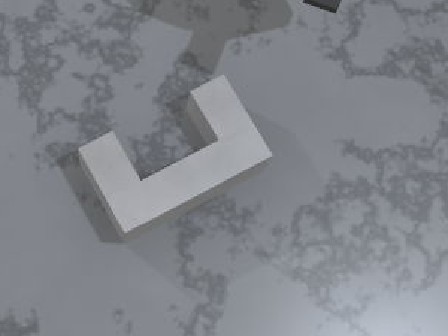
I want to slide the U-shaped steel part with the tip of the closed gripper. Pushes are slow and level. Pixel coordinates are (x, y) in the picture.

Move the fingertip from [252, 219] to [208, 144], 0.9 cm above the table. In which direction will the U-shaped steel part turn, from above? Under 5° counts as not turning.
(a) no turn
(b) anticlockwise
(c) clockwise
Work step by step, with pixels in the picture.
In the picture, it goes mostly up.
The center of mass is at [177, 167].
The push's line passes right of the center of mass.
Pushing up, right of the center of mass, turns it counterclockwise.
Answer: b
